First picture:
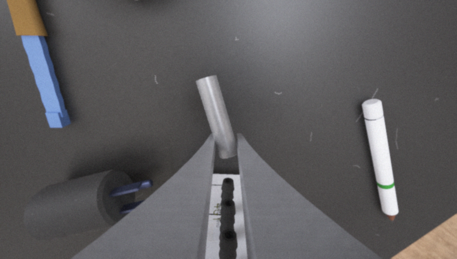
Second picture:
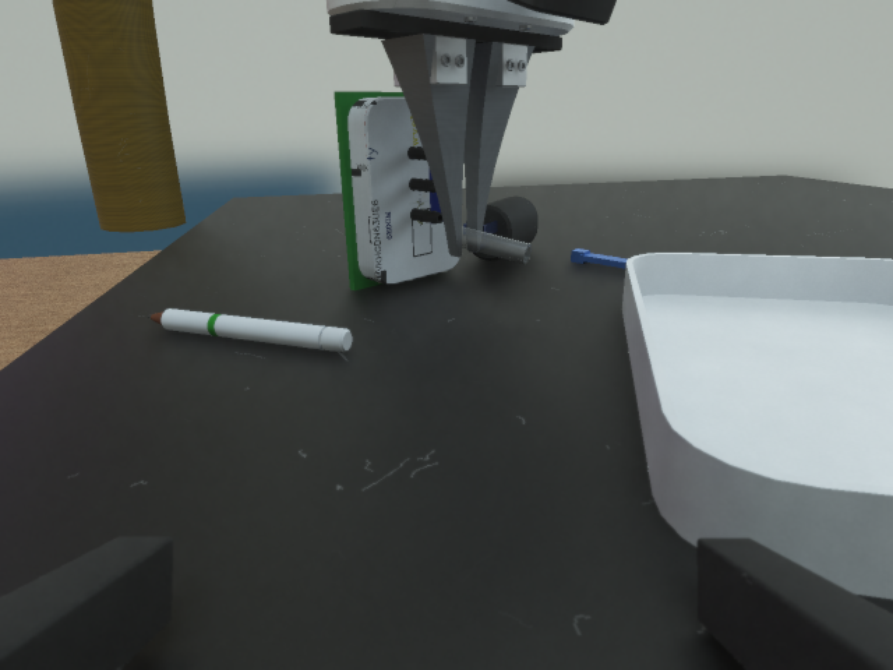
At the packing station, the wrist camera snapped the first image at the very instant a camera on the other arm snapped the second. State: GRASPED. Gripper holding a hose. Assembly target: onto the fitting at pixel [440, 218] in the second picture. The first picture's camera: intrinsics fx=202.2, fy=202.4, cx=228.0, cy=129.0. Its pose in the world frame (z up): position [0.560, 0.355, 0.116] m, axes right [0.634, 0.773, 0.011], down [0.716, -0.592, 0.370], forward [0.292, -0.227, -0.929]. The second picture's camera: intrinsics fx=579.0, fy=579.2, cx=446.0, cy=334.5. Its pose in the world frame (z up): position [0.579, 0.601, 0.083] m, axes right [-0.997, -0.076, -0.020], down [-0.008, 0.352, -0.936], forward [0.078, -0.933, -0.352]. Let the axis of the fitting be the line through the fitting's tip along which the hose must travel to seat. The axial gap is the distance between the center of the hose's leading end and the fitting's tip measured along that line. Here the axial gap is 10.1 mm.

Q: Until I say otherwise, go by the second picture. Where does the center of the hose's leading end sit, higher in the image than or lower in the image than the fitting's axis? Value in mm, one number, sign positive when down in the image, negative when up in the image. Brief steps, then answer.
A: Leading end at (454, 235), fitting at (440, 218)
Gap along the axis ≈ 10.1 mm
Pushed straight on, it lands at (440, 232)
Its miss has a component of 14.2 px down in the image
Scale that way ≈ 2.09 px/mm
Offset = 14.2 / 2.09 = 6.8 mm
Answer: 6.8
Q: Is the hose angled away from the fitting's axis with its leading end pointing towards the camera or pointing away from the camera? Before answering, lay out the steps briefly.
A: If it were straight, the hose would be seen about 45° from end-on
It's seen about 66° from end-on
Its back end leans 66 - 45 = 21° away from the camera, so its leading end points towards the camera
Answer: Towards
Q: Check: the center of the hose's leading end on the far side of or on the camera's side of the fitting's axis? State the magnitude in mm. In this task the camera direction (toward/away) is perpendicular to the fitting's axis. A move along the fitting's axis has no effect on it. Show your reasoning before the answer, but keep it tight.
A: The second picture: leading end at (454, 235), fitting at (440, 218)
The first picture: leading end at (229, 154), fitting at (228, 180)
Let g be the gap along the axis, d the offset away from the second picture's camera, and s the offset downward in the second picture
s ≈ 6.8 mm
In the second picture it looks 8.1 mm out along the axis: 0.69 g + 0.73 d - 0.01 s = 8.1
In the first picture it looks -0.3 mm across the axis (right is positive): -0.98 d + 0.2 s = -0.3
Solving: g = 10.0 mm, d = 1.7 mm
Answer: Far side, 1.7 mm
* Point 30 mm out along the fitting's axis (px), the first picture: (232, 120)
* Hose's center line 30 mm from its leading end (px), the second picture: (512, 250)
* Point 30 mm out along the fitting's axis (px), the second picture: (485, 225)
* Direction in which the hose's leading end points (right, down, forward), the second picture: [-0.88, -0.29, 0.37]
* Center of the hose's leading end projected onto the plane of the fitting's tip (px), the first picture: (228, 172)
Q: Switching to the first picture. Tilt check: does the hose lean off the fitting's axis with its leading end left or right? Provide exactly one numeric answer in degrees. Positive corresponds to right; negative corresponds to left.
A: 20
